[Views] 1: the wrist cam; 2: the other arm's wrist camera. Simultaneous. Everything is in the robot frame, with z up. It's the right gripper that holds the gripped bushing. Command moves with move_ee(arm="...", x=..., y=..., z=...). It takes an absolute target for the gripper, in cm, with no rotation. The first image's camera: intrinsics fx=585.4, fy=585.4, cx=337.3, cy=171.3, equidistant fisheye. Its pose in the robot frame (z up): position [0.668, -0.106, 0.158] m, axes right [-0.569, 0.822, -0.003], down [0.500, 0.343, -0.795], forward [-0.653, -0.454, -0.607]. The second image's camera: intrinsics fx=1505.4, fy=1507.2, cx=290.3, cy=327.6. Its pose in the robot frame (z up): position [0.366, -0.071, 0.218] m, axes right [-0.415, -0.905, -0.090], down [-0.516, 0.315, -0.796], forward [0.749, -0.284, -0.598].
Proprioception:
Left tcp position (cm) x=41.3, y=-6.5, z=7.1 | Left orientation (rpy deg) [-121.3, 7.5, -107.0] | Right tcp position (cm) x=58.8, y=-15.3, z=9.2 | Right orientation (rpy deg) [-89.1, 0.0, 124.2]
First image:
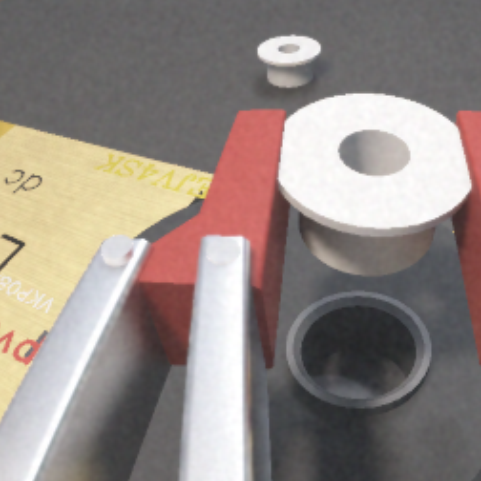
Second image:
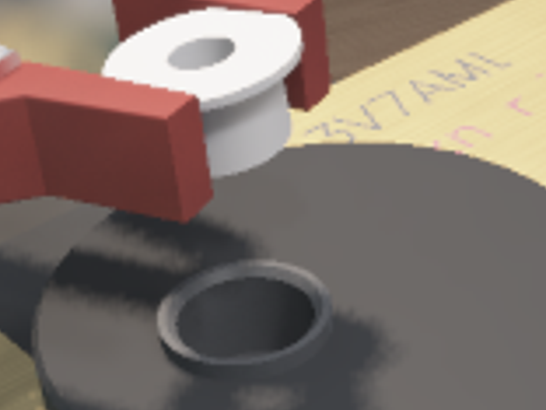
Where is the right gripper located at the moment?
x=58.8, y=-15.3, z=9.2
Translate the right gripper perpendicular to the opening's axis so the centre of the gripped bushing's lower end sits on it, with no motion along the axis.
move_ee(arm="right", x=58.9, y=-15.3, z=9.2)
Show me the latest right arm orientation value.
[-89.1, 0.0, 124.2]
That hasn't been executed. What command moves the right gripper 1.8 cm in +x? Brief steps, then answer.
Now at x=58.8, y=-15.3, z=9.2
Move by x=1.8, y=0.0, z=0.0
x: 58.8 + 1.8 = 60.6
y: -15.3 + 0.0 = -15.3
z: 9.2 + 0.0 = 9.2
Answer: move_ee(arm="right", x=60.6, y=-15.3, z=9.2)
